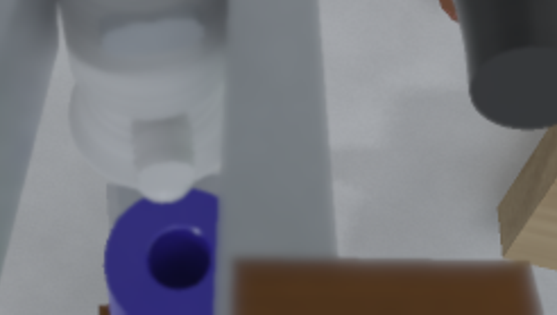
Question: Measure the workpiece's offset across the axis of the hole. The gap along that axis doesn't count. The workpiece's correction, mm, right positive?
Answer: 1.2 mm

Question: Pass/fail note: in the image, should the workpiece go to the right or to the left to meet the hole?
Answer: To the right

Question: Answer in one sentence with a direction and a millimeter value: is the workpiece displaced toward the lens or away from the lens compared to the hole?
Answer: It is displaced 1.3 mm away from the lens.
